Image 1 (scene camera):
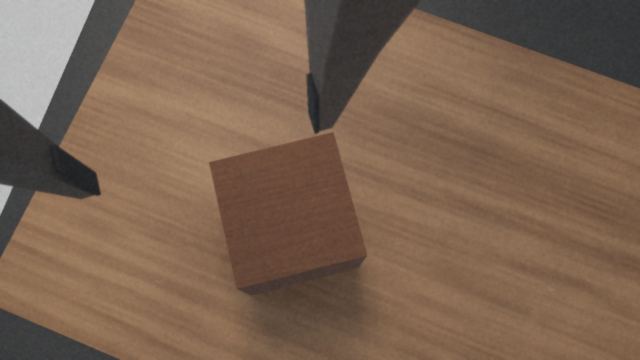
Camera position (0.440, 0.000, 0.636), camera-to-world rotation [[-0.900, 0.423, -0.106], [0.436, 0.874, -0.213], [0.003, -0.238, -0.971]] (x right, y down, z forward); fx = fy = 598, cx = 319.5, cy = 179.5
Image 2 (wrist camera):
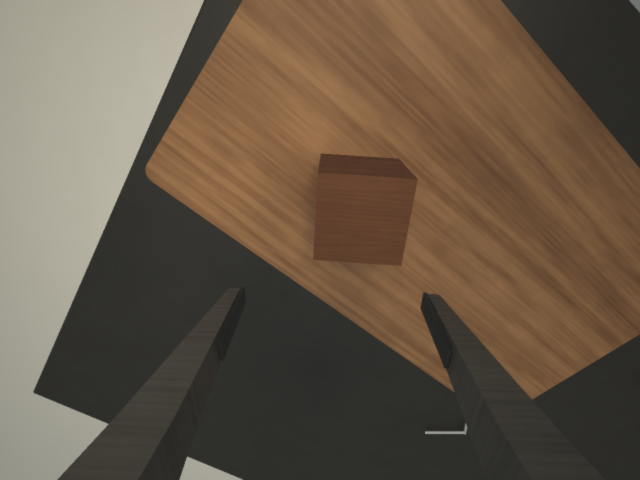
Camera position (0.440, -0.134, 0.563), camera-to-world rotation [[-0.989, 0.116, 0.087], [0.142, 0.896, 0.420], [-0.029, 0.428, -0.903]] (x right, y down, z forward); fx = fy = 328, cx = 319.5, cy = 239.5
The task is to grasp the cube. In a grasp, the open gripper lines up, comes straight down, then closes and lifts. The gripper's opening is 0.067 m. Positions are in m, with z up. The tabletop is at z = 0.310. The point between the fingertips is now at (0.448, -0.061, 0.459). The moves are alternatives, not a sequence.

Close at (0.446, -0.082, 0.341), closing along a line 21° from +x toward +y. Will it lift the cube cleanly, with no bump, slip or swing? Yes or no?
No

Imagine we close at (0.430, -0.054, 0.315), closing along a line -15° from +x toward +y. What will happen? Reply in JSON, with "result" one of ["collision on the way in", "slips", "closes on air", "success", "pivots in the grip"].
{"result": "success"}

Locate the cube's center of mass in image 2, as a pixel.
(358, 206)

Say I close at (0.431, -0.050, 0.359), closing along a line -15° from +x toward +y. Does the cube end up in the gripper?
Yes

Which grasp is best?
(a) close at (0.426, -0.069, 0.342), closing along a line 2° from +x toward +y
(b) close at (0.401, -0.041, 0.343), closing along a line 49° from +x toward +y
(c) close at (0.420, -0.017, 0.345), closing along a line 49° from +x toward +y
(a)

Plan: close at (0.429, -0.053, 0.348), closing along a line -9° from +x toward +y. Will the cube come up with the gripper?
Yes.

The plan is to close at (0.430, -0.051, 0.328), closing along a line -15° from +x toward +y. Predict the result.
It's held firmly, and lifts cleanly.

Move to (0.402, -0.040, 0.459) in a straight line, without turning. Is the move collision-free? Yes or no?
Yes

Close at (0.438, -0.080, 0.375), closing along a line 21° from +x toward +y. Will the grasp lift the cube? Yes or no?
No

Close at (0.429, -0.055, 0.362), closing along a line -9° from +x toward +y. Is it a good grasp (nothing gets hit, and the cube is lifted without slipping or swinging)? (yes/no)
yes
